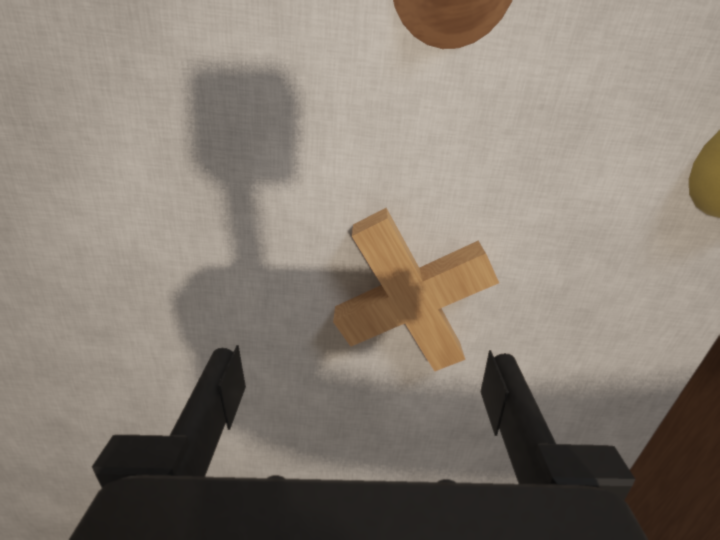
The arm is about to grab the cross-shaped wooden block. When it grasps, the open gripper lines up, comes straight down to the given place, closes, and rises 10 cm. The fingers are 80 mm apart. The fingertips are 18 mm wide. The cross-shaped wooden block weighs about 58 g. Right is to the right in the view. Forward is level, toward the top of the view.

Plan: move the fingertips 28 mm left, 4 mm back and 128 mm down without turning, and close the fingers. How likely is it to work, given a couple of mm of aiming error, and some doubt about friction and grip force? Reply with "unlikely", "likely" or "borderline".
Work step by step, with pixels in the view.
Open fingertips: (255, 228) and (384, 230)
Their height above the table: 11 mm
Way in: a finger hits the cross-shaped wooden block at (386, 221).
Answer: unlikely
